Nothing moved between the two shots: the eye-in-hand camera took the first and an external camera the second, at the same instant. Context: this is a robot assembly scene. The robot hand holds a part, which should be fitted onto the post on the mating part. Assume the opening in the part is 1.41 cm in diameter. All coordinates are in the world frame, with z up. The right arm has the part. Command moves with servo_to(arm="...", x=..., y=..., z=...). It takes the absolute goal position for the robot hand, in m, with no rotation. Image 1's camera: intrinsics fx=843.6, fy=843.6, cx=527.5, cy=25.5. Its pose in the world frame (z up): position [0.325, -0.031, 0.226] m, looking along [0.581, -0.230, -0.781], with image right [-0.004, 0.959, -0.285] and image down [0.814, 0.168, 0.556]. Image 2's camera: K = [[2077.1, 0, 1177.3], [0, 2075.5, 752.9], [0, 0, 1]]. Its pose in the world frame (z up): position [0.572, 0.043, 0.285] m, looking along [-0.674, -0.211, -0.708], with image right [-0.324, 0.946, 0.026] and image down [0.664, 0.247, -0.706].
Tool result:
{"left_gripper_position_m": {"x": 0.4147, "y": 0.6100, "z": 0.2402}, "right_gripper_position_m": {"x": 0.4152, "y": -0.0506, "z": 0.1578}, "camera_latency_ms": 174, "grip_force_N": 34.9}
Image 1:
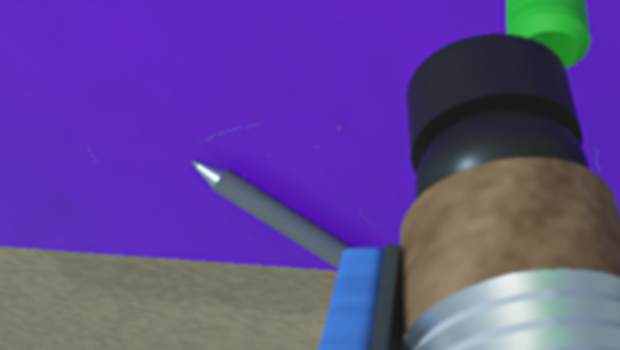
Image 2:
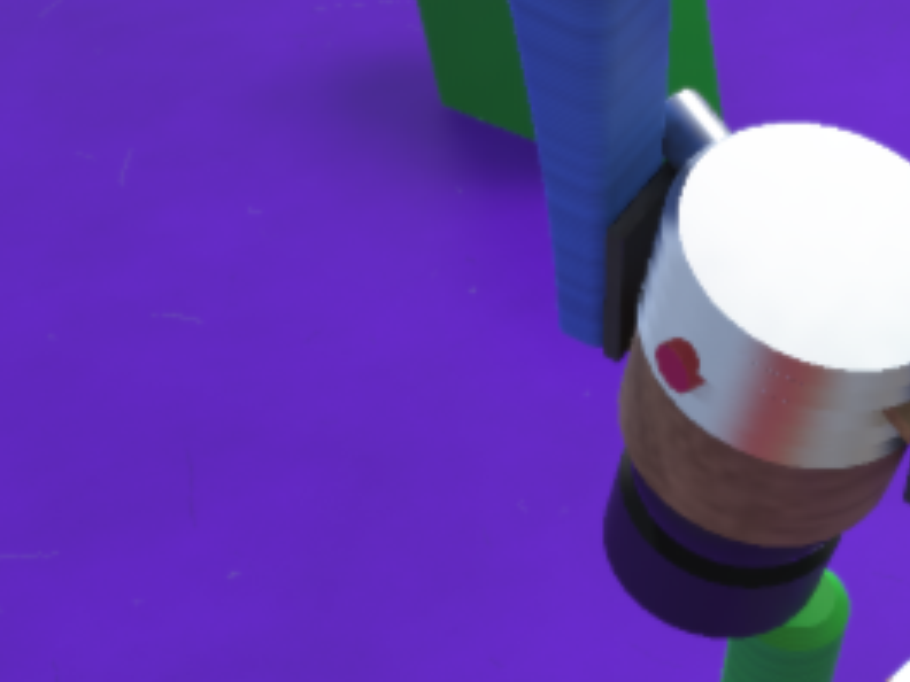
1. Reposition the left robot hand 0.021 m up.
servo_to(arm="left", x=0.4147, y=0.6100, z=0.2612)
